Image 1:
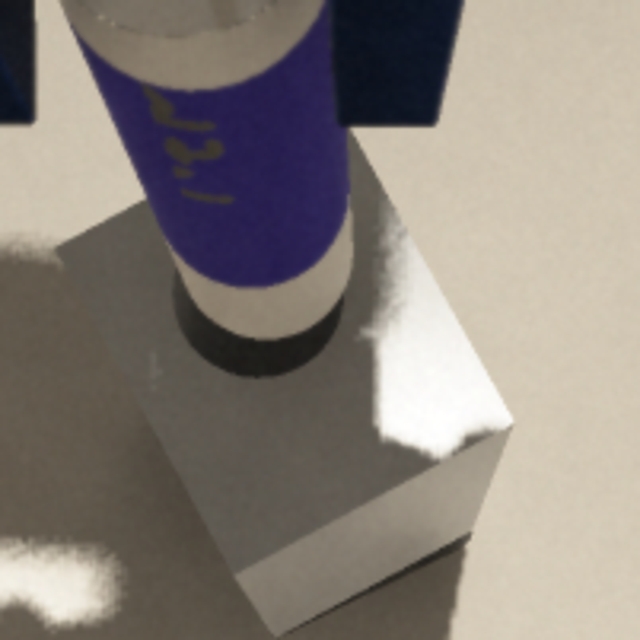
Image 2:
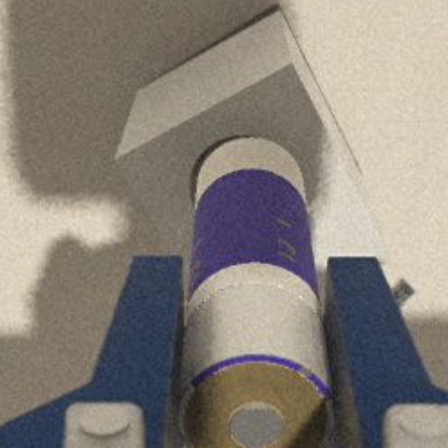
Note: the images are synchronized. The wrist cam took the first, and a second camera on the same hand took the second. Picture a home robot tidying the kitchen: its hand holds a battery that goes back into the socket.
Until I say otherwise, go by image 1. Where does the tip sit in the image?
(266,251)
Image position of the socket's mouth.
(258,293)
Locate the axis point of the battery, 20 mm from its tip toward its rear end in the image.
(241,147)
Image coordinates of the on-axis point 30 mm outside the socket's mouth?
(217,116)
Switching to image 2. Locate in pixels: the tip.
(250,187)
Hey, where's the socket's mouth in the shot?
(241,187)
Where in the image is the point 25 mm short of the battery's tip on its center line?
(251,256)
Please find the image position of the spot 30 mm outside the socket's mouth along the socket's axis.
(243,256)
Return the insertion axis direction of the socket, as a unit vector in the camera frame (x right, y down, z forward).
[0.01, -0.49, 0.87]
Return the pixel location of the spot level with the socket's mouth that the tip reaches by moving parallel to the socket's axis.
(249,177)
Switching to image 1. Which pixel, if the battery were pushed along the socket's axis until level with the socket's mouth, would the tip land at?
(270,276)
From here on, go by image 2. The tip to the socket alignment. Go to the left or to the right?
left
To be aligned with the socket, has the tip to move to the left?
yes
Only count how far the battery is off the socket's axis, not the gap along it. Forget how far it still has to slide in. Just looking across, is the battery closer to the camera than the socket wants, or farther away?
closer
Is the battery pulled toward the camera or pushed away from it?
pulled
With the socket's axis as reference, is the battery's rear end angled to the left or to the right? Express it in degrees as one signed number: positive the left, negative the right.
0.4
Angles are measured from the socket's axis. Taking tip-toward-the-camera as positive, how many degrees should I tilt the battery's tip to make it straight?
-4.0 degrees
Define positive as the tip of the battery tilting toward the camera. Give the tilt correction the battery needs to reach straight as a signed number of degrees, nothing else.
-4.0
